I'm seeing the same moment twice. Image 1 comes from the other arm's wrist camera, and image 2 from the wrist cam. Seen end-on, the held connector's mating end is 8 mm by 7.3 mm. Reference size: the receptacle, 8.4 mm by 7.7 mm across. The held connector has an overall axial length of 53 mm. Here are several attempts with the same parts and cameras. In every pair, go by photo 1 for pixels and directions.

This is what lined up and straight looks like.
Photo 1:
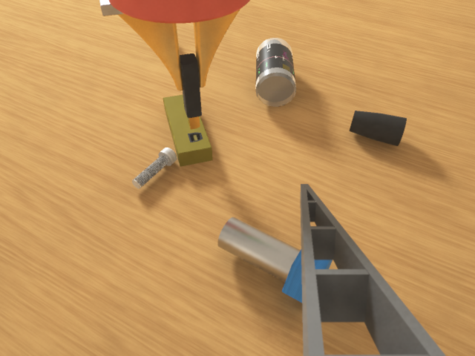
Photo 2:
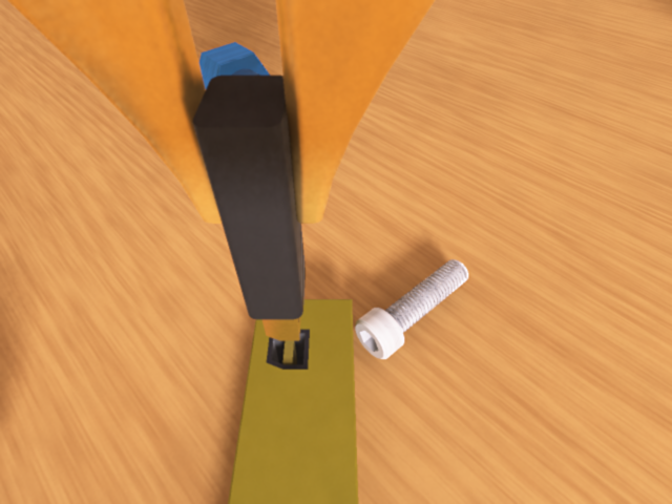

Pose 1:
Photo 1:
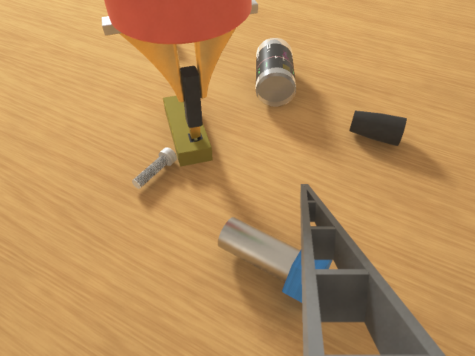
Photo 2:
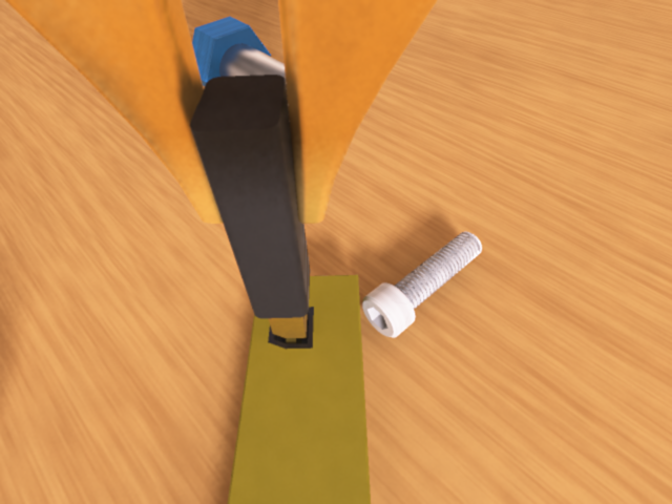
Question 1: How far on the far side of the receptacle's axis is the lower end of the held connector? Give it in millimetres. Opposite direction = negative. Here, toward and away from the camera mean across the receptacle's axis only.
0.0

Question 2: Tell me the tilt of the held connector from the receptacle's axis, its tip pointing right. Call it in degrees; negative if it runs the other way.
0
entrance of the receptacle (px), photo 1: [195, 136]
